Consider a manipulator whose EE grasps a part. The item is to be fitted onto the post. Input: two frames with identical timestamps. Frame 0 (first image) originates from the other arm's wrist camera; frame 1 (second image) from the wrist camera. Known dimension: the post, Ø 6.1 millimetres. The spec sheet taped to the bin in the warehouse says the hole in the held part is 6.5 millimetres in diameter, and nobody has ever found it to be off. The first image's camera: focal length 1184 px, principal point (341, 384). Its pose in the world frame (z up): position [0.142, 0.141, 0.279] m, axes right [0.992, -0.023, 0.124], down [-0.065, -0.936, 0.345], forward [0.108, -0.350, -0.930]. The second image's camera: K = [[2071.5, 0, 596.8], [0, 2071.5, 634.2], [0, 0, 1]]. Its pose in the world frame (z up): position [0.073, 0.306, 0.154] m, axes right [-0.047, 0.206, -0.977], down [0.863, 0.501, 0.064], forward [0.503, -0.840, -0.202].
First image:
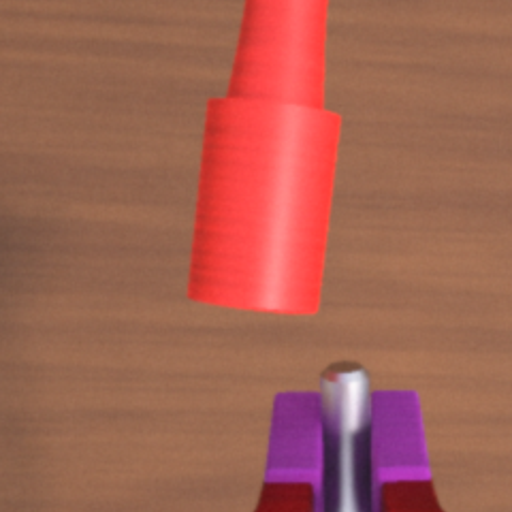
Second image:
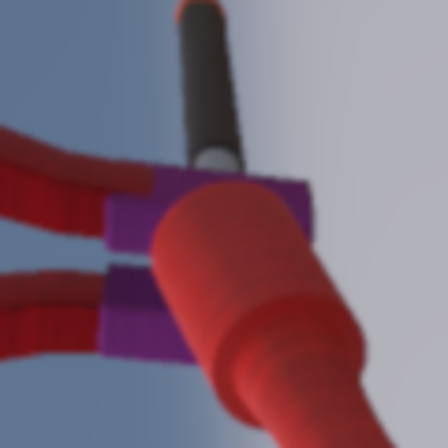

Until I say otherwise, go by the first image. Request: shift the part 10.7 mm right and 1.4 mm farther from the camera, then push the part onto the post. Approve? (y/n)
No. Swing the part's tail end 9 deg left and 14 deg closer to the camera, pivoting on its leading end. Then make that move, and slide it straight on.

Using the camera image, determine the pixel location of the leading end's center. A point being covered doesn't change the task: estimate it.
(252, 305)

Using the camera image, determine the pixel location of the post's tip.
(345, 367)

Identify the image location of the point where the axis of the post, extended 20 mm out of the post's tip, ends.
(341, 203)

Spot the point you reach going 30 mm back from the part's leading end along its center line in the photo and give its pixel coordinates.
(281, 42)

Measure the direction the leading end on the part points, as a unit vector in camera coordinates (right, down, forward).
[-0.12, 0.99, 0.12]

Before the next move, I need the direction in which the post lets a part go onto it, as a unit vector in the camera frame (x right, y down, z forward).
[0.02, 0.93, 0.37]

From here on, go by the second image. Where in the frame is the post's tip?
(231, 315)

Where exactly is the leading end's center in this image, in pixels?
(224, 247)

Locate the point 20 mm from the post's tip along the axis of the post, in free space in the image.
(238, 390)

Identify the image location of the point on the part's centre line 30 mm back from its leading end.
(314, 407)

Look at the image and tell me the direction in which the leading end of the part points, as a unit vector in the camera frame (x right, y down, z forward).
[-0.40, -0.62, 0.68]

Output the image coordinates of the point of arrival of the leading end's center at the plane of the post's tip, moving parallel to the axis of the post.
(222, 219)

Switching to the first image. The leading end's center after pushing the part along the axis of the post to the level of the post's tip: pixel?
(255, 374)

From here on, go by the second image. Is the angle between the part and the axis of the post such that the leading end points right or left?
left

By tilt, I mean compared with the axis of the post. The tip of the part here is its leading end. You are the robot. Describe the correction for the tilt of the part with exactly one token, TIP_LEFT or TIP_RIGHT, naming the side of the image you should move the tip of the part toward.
TIP_RIGHT
